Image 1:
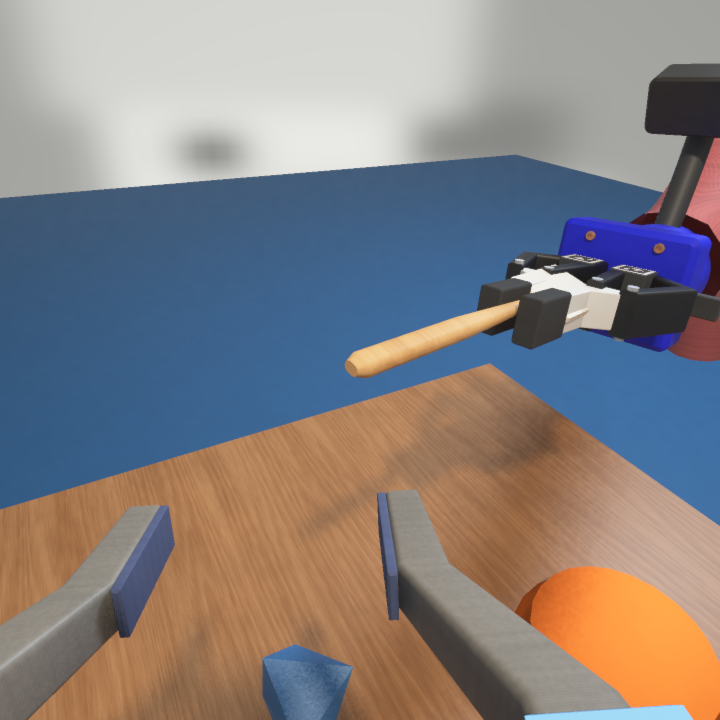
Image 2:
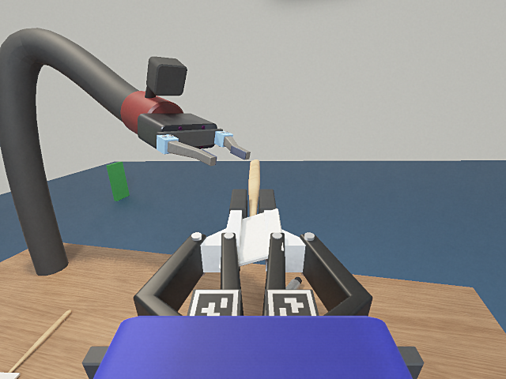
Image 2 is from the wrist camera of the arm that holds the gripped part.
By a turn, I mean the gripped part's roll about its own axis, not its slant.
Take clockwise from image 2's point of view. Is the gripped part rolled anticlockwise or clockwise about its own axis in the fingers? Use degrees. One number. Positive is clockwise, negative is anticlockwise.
-19
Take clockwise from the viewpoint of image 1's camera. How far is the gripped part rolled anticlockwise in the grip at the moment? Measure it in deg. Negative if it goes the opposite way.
-19
